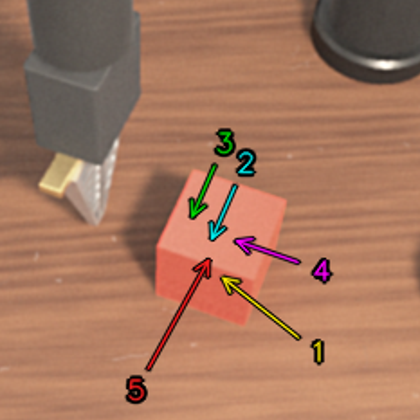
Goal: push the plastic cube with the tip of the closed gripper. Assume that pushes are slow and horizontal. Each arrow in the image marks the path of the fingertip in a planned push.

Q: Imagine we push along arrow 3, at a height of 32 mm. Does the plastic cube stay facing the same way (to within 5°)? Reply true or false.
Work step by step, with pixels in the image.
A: The push goes from (214, 165) to (192, 216).
In the image, it goes mostly down.
The center of mass is at (219, 248).
The push's line passes left of the center of mass.
Pushing down, left of the center of mass, turns it counterclockwise.
Answer: false
